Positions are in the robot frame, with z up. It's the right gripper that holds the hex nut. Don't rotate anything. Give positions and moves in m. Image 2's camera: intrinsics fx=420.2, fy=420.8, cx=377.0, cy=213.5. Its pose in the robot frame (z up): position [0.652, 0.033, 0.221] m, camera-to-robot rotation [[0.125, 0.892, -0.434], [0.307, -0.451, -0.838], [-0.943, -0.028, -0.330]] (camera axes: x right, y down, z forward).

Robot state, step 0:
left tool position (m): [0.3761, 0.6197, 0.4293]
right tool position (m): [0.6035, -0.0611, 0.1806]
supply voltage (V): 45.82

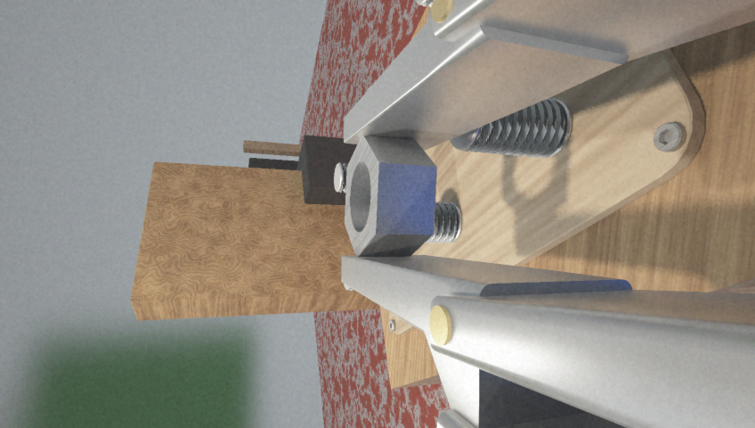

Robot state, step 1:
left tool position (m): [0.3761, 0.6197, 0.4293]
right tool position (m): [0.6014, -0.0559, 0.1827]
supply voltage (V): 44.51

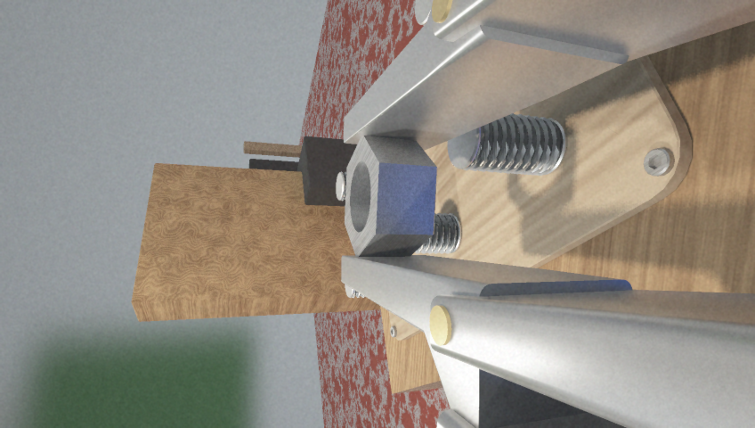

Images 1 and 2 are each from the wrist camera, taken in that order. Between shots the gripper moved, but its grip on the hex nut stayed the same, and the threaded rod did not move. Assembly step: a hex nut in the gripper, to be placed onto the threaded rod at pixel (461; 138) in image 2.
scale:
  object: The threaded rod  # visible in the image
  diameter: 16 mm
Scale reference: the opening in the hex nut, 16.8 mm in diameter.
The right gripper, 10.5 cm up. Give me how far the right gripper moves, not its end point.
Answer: [0.0000, 0.0000, 0.1050]
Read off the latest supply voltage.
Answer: 44.51 V
